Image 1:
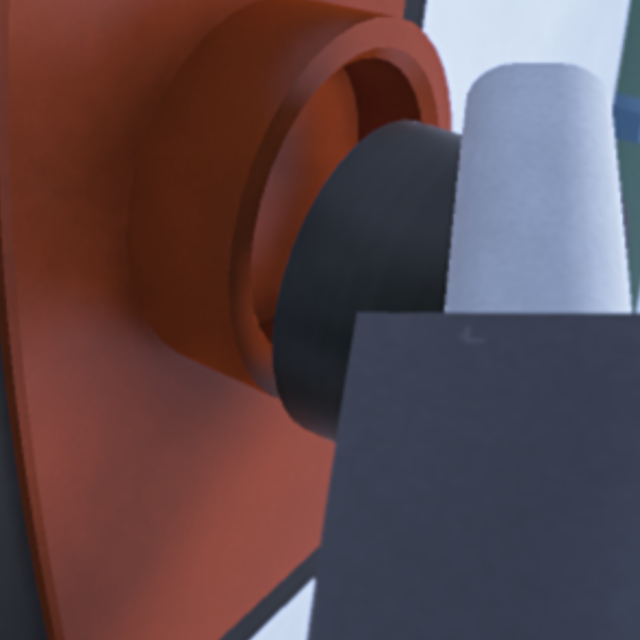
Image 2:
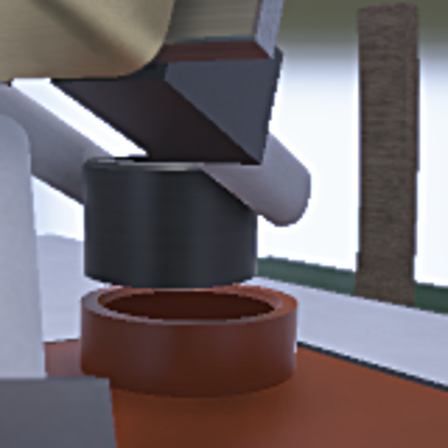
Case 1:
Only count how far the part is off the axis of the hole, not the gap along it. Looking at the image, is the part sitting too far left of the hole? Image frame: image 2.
Yes
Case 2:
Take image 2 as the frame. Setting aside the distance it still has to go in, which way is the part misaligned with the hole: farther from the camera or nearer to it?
Nearer
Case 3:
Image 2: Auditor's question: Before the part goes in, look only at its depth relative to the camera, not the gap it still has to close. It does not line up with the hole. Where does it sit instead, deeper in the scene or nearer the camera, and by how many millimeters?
Nearer the camera, 7.7 mm
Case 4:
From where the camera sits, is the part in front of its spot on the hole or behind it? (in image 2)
in front
